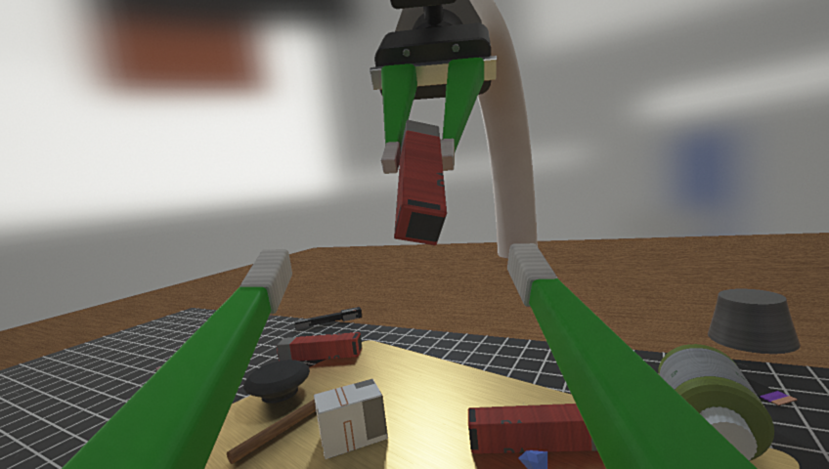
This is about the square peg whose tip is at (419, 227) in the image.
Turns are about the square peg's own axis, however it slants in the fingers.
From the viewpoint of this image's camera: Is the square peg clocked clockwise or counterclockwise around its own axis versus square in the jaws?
clockwise

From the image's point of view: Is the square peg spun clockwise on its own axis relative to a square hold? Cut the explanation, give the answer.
yes

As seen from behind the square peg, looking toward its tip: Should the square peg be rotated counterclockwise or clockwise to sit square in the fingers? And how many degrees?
clockwise, 19°
